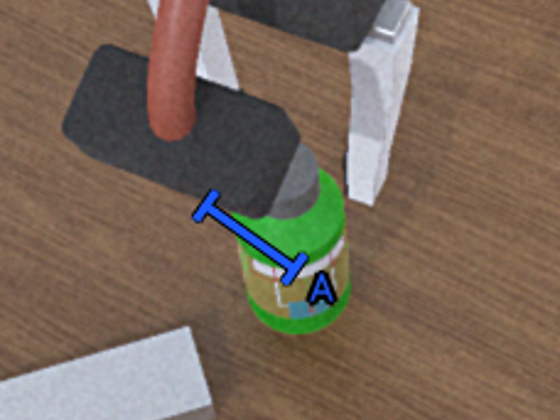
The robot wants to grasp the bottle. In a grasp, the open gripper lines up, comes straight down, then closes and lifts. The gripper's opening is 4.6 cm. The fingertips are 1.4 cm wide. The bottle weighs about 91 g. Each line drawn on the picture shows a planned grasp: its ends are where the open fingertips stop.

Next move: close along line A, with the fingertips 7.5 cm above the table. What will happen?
It slips out as the fingers close.
